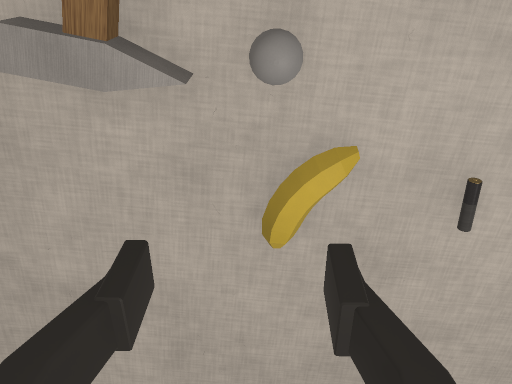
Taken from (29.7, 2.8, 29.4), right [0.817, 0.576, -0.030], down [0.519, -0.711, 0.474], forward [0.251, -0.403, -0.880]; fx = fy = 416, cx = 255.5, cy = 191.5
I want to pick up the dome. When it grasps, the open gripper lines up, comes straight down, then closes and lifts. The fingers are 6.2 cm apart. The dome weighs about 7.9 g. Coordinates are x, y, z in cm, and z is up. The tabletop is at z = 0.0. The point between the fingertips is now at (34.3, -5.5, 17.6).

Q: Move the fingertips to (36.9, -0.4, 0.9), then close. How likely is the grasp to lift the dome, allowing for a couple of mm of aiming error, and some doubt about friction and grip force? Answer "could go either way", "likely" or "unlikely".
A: unlikely

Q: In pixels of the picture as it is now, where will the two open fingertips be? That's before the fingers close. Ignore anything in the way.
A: (282, 80) and (375, 81)

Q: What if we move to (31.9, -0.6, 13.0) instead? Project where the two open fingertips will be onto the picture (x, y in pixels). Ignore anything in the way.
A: (188, 84) and (346, 85)

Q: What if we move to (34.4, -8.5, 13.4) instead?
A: (145, 251) and (275, 253)
